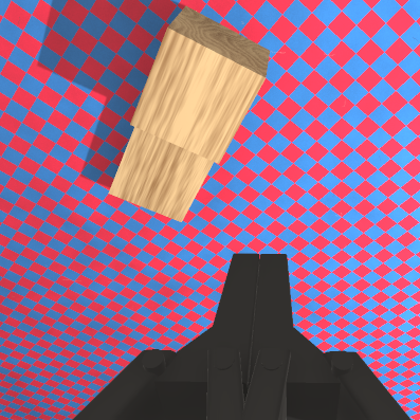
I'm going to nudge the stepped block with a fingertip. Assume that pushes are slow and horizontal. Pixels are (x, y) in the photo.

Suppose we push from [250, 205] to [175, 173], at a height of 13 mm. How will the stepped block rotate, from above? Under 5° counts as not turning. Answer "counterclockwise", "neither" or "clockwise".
clockwise
